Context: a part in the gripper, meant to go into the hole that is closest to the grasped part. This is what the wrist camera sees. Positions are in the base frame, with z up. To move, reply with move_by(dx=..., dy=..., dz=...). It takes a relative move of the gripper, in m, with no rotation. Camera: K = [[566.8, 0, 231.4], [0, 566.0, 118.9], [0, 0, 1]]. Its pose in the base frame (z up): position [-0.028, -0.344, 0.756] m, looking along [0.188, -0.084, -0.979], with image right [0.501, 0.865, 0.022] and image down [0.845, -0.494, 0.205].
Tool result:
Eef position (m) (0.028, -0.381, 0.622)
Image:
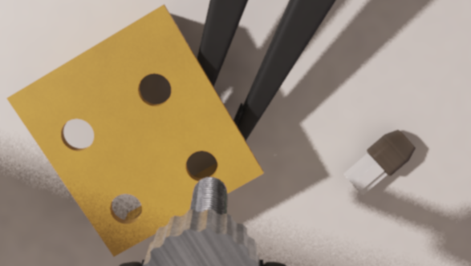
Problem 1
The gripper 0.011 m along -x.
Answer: move_by(dx=-0.011, dy=0.000, dz=0.000)
